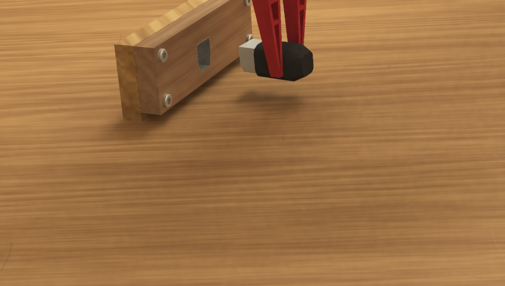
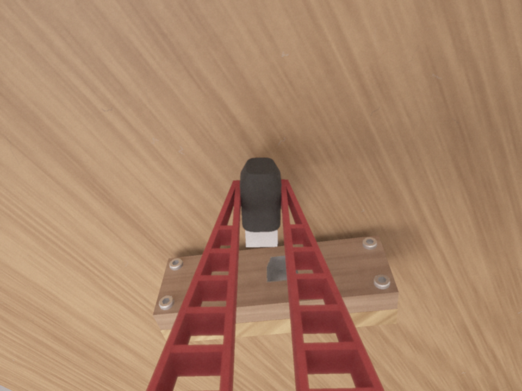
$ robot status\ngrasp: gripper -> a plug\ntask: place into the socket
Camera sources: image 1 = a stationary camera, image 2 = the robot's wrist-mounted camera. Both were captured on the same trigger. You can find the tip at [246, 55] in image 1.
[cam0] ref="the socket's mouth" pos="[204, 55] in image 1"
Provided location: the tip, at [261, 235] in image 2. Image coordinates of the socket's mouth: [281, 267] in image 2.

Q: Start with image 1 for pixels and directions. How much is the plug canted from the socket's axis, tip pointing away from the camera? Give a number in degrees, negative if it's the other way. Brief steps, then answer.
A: If it were straight, the plug would be seen about 65° from end-on
It's seen about 57° from end-on
Its rear end leans 65 - 57 = 8° nearer to the camera, so its tip points further from the camera
=> 8

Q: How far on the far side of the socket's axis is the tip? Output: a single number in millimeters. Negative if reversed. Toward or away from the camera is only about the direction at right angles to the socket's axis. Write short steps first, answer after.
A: Image 1: tip at [246, 55], socket at [204, 55]
Image 2: tip at [261, 235], socket at [281, 267]
Let g be the gap along the axis, d the offset away from image 1's camera, and s the offset downward in image 1
s ≈ -1.9 mm
In image 1 it looks 21.7 mm out along the axis: 0.89 g + 0.46 d = 21.7
In image 2 it looks -6.1 mm across the axis (right is positive): -0.89 d + 0.46 s = -6.1
Solving: g = 21.3 mm, d = 5.9 mm
=> 5.9

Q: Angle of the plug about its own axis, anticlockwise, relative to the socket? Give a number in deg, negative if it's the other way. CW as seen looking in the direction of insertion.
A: 1

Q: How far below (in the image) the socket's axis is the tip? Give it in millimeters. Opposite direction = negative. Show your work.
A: Tip at [246, 55], socket at [204, 55]
Gap along the axis ≈ 21.4 mm
Pushed straight in, it lands at [209, 52]
Its miss has a component of 3.6 px toward the top of the picture
Scale that way ≈ 1.93 px/mm
Offset = 3.6 / 1.93 = 1.9 mm
=> -1.9
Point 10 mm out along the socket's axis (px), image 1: [221, 56]
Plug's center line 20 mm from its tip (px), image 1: [279, 60]
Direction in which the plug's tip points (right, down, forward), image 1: [-0.83, -0.16, 0.53]
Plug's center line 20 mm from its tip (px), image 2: [260, 199]
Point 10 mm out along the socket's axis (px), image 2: [278, 252]
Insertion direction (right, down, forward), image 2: [0.16, 0.79, 0.59]
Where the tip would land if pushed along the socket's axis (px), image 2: [268, 268]
